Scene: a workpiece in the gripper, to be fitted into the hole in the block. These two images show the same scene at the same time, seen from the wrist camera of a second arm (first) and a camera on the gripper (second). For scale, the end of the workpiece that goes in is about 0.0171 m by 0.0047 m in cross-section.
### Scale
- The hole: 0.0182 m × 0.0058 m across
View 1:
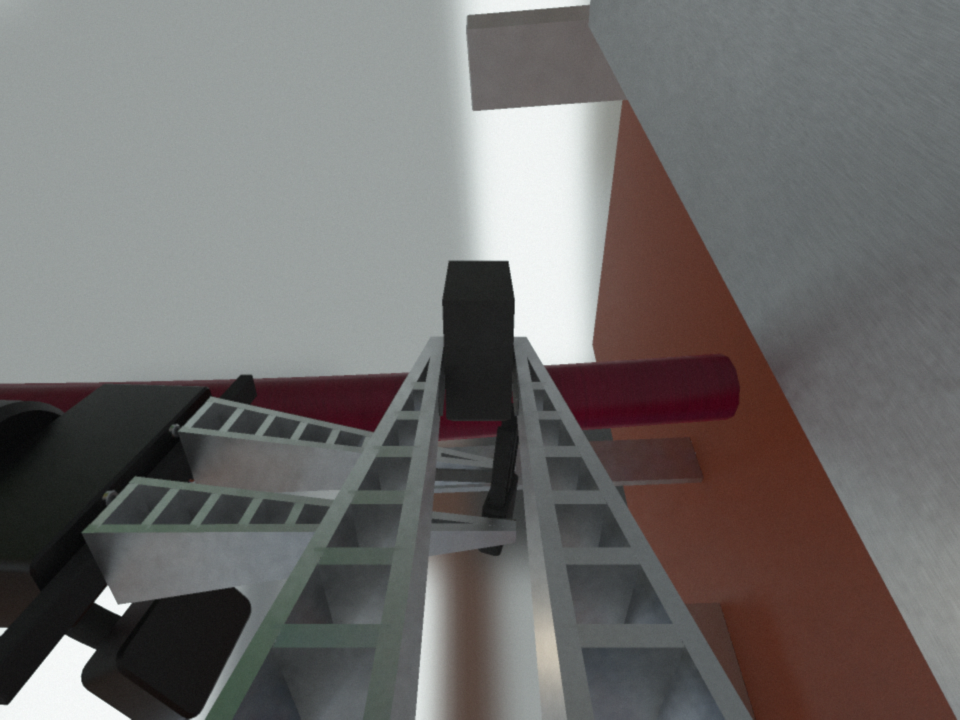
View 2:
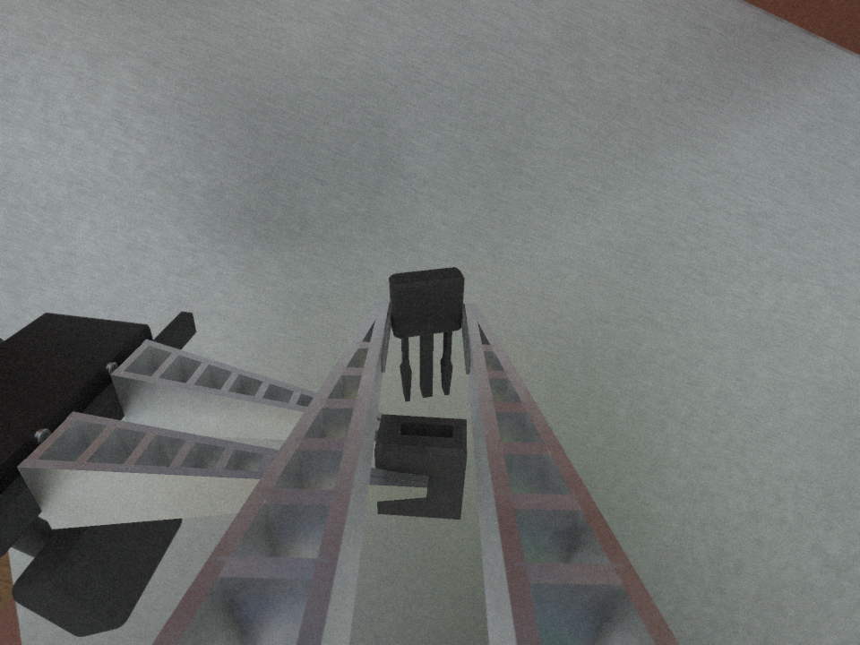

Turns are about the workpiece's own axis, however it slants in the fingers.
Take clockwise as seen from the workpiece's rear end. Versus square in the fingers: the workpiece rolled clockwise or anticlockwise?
Anticlockwise
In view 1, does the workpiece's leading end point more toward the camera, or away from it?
Toward
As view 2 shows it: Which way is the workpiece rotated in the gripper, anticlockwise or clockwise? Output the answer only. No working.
Anticlockwise
